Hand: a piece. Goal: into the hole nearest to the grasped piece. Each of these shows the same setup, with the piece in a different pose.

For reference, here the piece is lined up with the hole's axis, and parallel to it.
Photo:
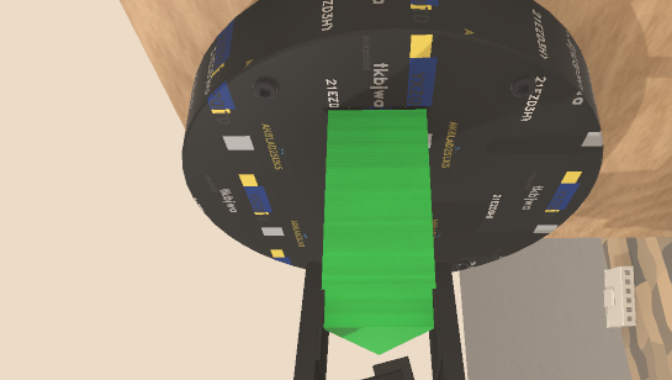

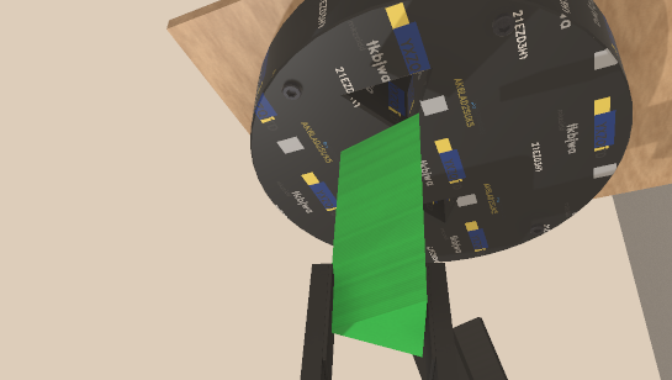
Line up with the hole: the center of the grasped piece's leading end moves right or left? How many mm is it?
right, 1.0 mm
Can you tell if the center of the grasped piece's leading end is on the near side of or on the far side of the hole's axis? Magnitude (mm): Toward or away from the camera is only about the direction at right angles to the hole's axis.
near side, 3.1 mm
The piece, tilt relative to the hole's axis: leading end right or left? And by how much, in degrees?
0 degrees
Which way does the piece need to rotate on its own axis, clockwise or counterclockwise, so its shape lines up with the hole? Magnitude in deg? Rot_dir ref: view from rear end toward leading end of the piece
clockwise, 12 degrees

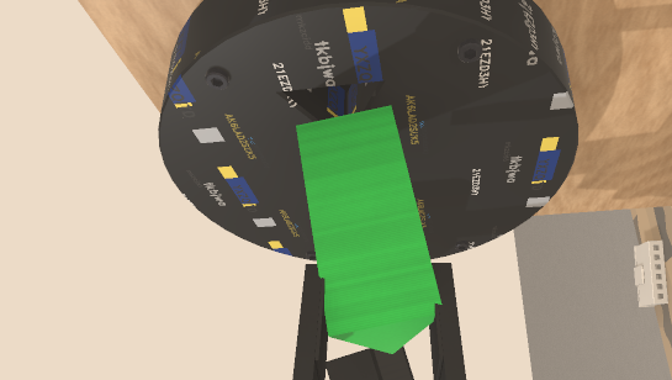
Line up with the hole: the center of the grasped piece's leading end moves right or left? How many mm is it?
left, 3.7 mm
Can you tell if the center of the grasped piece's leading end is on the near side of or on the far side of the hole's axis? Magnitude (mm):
far side, 2.5 mm
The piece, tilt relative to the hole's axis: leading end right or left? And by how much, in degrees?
left, 10 degrees
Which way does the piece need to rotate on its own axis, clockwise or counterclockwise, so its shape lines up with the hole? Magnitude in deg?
counterclockwise, 2 degrees
